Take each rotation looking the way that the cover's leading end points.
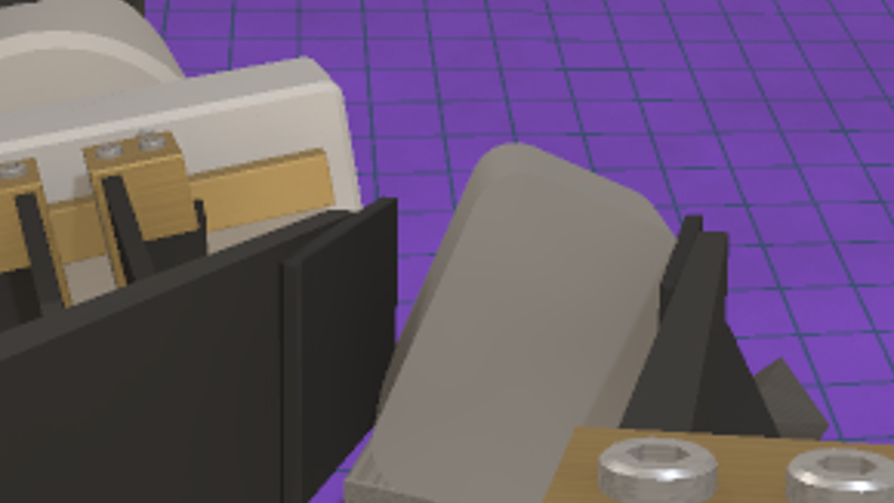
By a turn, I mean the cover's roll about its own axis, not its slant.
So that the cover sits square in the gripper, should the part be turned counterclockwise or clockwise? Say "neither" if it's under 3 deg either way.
counterclockwise

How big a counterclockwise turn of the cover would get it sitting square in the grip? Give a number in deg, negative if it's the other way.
22
